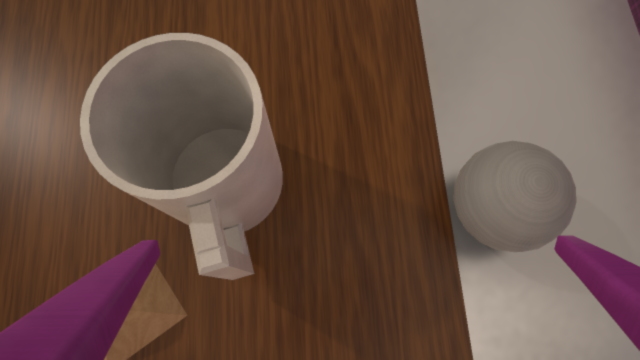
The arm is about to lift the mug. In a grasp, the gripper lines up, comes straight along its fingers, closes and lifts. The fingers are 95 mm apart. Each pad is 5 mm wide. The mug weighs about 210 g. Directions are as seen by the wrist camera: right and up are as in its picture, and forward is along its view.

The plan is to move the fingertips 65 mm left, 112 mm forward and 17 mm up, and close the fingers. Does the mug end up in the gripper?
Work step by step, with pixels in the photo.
Open fingertips: [118, 177] and [304, 176]
Their height above the table: 47 mm
Way in: clear.
The fingers overlap it by 55 mm from their tips.
Width at the pads: 66 mm
Once gripped, the pads press on it about 20° from head-on.
Weight: about 210 g
Center of mass: [210, 167]
The pads can hold that.
Answer: Yes
